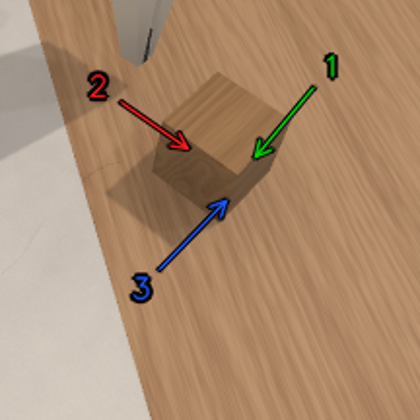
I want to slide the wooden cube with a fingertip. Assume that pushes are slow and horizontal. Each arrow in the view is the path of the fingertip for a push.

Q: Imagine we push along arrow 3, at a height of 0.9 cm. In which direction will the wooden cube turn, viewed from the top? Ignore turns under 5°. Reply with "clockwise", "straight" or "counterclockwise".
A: counterclockwise
